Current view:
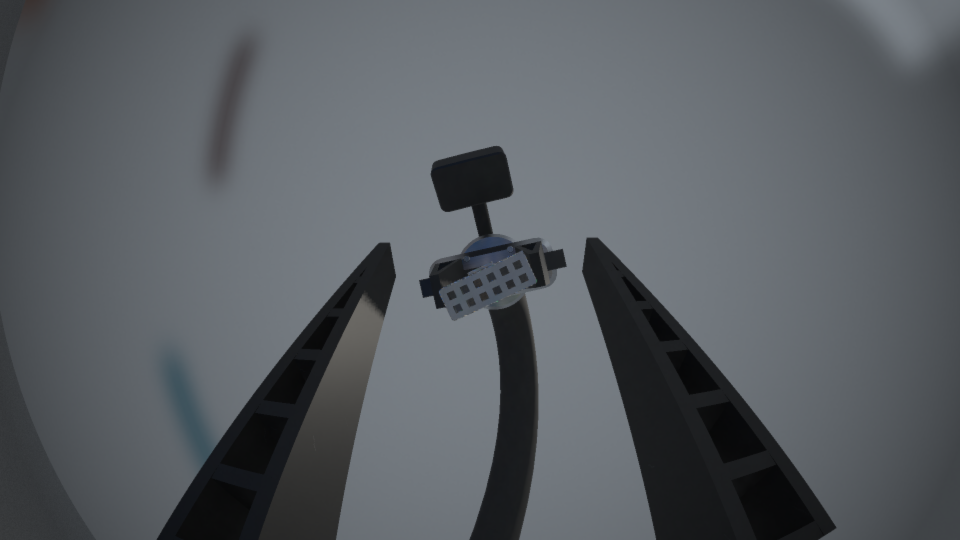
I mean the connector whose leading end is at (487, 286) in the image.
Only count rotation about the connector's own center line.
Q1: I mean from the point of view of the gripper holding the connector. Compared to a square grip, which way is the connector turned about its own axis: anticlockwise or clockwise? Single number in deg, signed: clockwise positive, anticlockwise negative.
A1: 12.6
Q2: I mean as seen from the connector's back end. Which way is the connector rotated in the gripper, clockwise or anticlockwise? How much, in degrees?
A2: Clockwise, 12.6°
